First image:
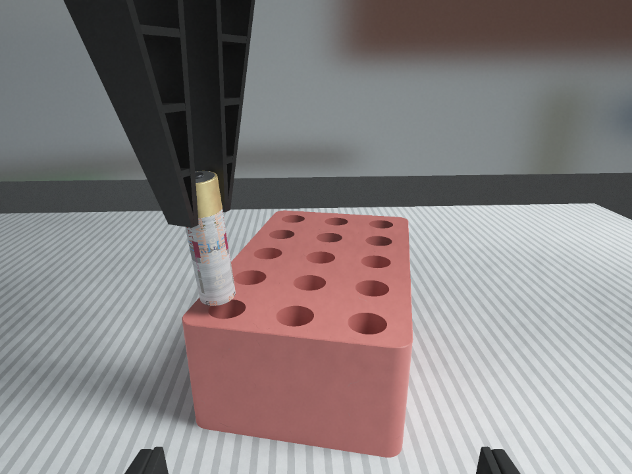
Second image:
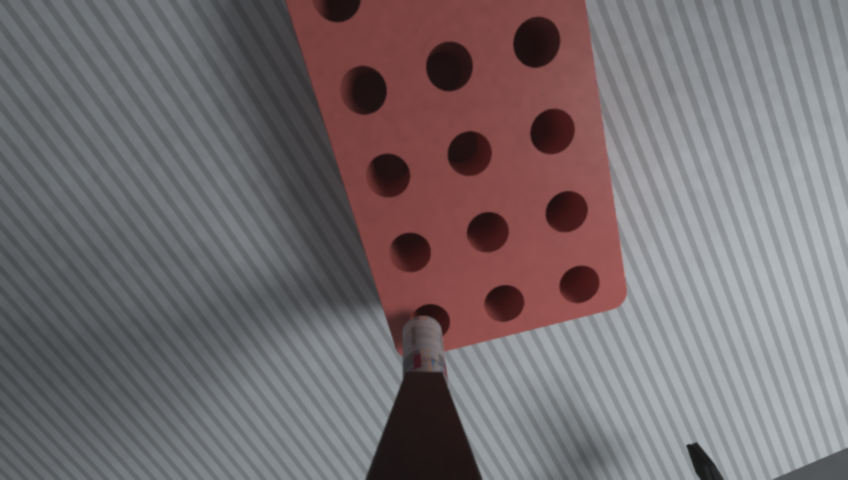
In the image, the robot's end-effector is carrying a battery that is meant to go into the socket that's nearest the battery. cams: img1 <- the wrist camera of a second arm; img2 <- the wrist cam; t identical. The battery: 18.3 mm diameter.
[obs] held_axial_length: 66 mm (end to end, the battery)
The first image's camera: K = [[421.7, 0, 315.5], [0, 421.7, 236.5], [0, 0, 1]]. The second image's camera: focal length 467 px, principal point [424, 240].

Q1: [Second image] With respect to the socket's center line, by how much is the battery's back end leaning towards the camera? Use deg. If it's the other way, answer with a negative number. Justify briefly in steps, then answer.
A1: If it were straight, the battery would be seen about 28° from end-on
It's seen about 35° from end-on
Its back end leans 35 - 28 = 7° further from the camera, so its tip points nearer to the camera
Final answer: -7

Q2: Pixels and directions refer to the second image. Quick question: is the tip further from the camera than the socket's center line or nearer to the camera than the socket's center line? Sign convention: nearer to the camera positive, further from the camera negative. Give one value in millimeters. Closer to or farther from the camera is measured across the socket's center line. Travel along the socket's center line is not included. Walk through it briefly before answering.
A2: The second image: tip at [421, 332], socket at [430, 322]
The first image: tip at [217, 295], socket at [227, 308]
Let g be the gap along the axis, d the offset away from the second image's camera, and s the offset to the right in the second image
s ≈ -4.3 mm
In the second image it looks 4.1 mm out along the axis: 0.45 g + 0.89 d + 0.02 s = 4.1
In the first image it looks 7.2 mm out along the axis: 0.86 g - 0.41 d - 0.29 s = 7.2
Solving: g = 7.4 mm, d = 1.0 mm
Final answer: -1.0

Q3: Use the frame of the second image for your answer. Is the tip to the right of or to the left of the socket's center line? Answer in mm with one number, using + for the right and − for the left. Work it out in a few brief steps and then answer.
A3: Tip at [421, 332], socket at [430, 322]
Gap along the axis ≈ 7.4 mm
Pushed straight in, it lands at [421, 324]
Its miss has a component of 8.9 px to the left
Scale that way ≈ 2.07 px/mm
Offset = 8.9 / 2.07 = 4.3 mm
Final answer: -4.3

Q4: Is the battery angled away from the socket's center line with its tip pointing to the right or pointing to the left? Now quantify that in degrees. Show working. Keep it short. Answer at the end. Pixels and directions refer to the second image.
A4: Tip at [421, 332]
20 mm back along its center line: [423, 359]
If it were straight, that would be at [423, 354]
The difference has a component of 0.1 px to the right
At about 2.34 px/mm, that's 0.1 / 2.34 = 0.0 mm
Its back end leans asin(0.0 / 20) = 0° that way
Final answer: 0°

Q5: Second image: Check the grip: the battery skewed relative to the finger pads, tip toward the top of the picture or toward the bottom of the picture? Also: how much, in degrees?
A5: Up, 6°
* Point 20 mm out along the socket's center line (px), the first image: [224, 274]
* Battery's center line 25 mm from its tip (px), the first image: [210, 254]
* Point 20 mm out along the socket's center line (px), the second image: [432, 343]
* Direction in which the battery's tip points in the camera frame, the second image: [-0.04, -0.40, 0.92]
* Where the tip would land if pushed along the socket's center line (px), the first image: [219, 308]
